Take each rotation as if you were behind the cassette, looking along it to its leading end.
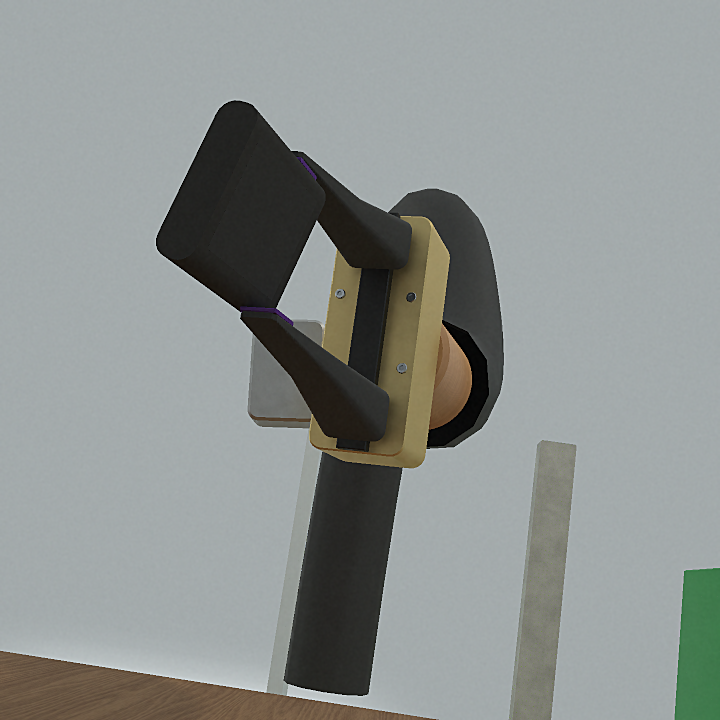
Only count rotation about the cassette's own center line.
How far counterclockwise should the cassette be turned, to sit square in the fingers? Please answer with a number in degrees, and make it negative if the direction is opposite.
-16
